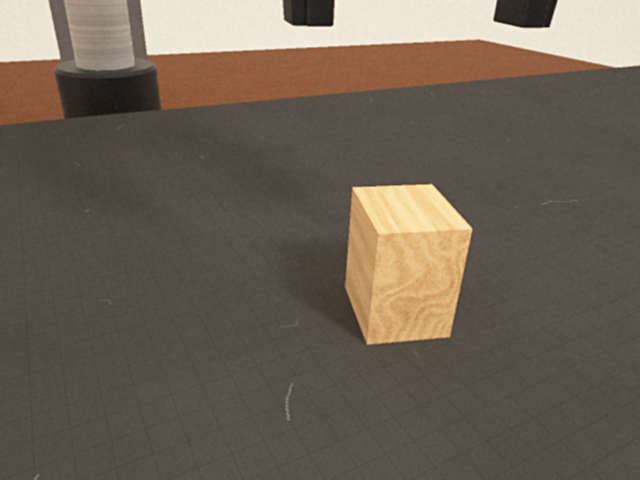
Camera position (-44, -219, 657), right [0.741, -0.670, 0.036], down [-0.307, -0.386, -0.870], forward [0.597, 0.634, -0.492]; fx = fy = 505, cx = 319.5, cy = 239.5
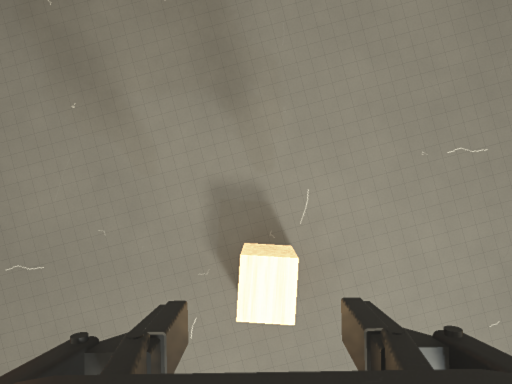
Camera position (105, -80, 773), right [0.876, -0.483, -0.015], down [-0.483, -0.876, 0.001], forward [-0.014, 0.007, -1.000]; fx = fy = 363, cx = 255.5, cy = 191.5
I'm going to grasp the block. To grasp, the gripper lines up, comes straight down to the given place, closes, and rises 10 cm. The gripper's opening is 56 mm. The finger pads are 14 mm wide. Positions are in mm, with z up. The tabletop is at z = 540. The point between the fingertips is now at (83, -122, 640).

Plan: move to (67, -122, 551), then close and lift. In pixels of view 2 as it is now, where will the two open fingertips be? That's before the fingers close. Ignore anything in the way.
(194, 281) and (285, 279)

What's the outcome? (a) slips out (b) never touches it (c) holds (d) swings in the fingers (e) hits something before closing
e

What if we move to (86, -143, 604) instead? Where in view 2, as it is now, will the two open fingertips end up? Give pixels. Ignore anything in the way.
(229, 330) and (350, 328)

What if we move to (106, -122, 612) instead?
(246, 274) and (373, 272)

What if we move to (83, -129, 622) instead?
(205, 320) and (339, 318)

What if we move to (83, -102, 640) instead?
(161, 273) and (313, 270)
